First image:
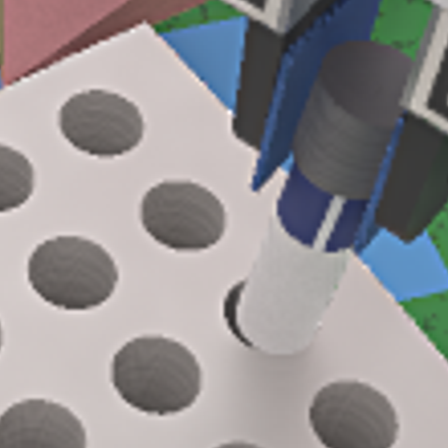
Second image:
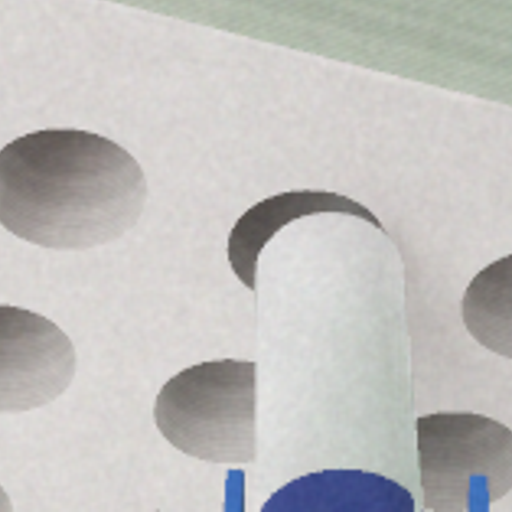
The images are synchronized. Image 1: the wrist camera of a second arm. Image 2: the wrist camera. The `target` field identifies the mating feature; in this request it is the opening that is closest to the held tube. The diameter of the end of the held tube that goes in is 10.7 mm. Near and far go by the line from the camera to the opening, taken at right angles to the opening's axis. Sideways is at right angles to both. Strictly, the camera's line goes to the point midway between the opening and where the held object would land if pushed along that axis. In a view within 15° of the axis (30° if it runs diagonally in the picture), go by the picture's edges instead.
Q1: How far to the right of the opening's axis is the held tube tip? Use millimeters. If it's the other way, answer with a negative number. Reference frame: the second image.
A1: 1

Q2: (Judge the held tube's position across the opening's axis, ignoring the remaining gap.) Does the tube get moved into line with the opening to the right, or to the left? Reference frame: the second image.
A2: left

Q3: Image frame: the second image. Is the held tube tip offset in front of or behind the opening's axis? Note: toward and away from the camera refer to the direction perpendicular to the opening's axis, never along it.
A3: behind

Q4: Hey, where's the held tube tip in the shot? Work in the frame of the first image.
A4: (274, 324)

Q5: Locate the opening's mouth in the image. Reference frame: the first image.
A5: (267, 314)

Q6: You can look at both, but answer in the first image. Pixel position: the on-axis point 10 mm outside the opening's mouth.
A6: (283, 273)

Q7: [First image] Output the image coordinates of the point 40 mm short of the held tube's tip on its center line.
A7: (355, 134)

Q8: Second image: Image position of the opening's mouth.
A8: (307, 249)

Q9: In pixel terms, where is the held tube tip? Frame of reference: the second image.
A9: (328, 262)

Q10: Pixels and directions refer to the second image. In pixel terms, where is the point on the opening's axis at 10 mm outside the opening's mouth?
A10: (309, 355)

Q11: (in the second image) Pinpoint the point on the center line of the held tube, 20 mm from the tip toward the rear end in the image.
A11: (338, 478)

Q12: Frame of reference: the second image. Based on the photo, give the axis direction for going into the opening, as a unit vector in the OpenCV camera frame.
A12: [-0.01, -0.53, 0.85]

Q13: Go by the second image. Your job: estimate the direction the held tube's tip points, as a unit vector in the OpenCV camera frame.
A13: [-0.02, -0.48, 0.87]

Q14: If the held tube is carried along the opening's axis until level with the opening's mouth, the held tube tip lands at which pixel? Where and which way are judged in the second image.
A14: (328, 258)

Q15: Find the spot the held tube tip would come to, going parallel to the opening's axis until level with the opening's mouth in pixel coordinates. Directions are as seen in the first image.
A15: (273, 325)

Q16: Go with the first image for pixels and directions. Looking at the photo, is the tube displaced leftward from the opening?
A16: No
